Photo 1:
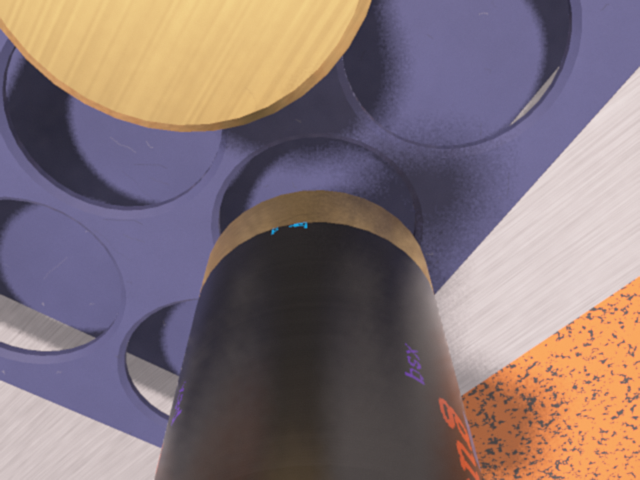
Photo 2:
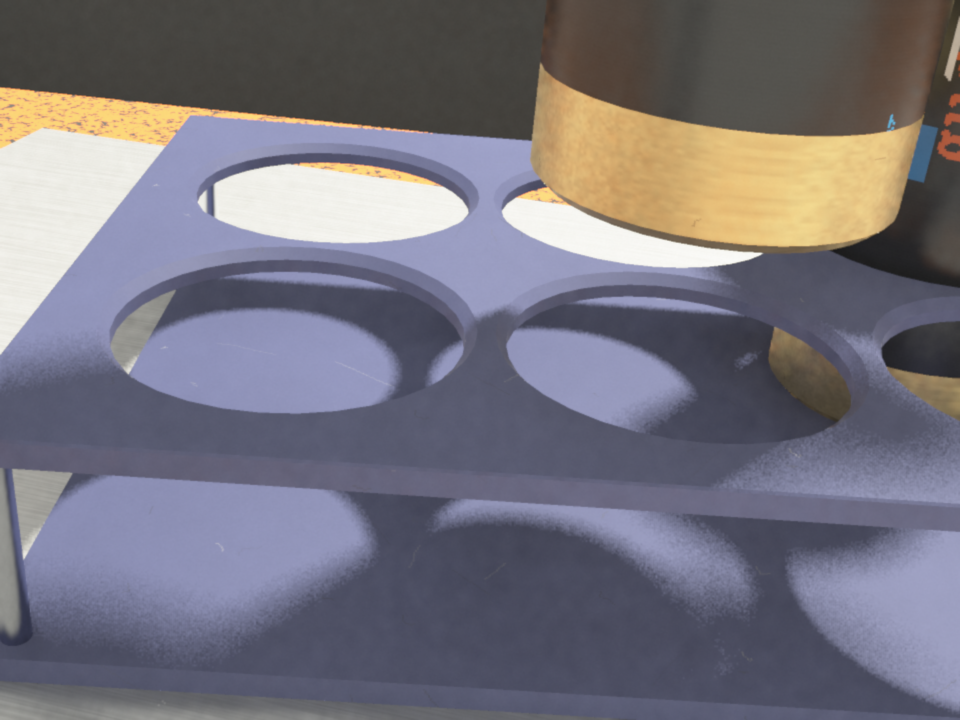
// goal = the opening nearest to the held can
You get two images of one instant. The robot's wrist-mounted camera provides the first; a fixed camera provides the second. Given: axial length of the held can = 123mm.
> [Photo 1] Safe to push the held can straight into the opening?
Yes. It's lined up and straight, so guide it straight in.
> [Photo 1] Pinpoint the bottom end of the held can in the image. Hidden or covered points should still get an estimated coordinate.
(316,285)
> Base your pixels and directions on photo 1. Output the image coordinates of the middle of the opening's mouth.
(317,232)
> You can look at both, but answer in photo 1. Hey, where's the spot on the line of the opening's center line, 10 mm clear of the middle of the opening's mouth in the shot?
(317,249)
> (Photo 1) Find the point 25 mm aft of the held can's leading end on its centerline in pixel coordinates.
(317,344)
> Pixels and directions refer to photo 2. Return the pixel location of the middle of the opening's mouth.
(679,346)
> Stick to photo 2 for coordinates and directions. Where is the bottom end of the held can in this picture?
(708,186)
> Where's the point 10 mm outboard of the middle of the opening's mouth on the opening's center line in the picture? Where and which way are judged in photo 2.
(688,295)
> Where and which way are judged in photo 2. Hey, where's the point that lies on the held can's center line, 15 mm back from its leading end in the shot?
(725,98)
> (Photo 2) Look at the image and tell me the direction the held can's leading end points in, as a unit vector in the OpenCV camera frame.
[-0.08, 0.88, 0.47]
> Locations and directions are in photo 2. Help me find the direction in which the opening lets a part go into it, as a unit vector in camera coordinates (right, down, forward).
[-0.08, 0.88, 0.46]
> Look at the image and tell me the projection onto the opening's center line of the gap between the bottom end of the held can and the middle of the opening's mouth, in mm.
29.8
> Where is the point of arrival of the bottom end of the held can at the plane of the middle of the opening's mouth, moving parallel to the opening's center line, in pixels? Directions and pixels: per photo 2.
(681,345)
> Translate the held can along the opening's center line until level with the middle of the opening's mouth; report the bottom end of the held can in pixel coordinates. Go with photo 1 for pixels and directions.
(316,231)
